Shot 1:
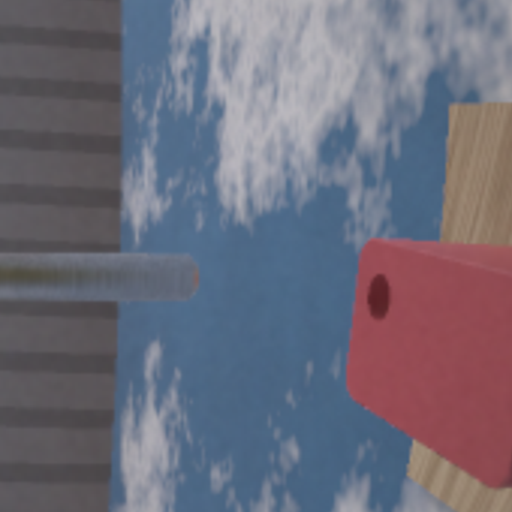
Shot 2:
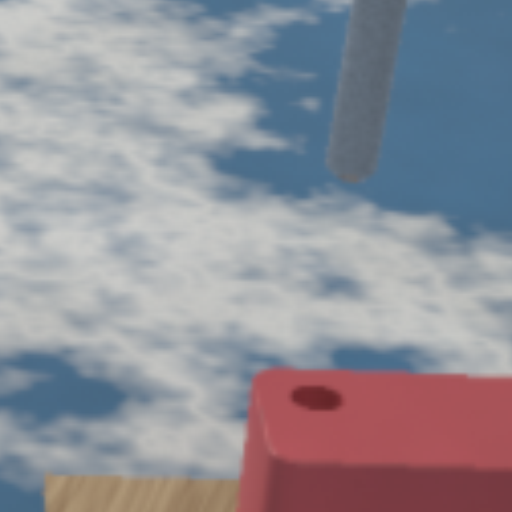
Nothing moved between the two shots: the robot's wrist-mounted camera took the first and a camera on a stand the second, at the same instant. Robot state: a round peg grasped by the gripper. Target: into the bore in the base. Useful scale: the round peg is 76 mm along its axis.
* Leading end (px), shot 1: (194, 277)
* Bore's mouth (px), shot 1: (378, 297)
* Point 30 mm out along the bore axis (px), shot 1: (224, 292)
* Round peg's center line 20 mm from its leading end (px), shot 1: (76, 276)
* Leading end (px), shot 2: (349, 174)
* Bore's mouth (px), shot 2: (317, 398)
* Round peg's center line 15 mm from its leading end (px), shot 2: (366, 77)
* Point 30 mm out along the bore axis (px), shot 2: (341, 217)
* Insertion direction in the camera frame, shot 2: [-0.09, 0.79, 0.61]
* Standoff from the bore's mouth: 36 mm
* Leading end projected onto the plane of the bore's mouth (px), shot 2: (319, 390)
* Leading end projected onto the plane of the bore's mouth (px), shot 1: (382, 284)
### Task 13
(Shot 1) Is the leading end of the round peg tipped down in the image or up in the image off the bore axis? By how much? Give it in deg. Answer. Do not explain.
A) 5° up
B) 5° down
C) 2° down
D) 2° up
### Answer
D
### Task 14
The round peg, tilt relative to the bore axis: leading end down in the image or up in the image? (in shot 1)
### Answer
Up
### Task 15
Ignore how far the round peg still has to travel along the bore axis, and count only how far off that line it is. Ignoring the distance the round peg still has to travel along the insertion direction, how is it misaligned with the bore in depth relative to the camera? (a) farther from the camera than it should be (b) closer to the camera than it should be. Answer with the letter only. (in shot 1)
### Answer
b
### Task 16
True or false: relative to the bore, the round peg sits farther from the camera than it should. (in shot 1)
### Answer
False
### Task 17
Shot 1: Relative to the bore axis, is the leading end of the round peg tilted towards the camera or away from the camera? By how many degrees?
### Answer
1° away
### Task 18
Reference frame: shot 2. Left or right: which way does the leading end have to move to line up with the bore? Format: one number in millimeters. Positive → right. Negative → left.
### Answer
0
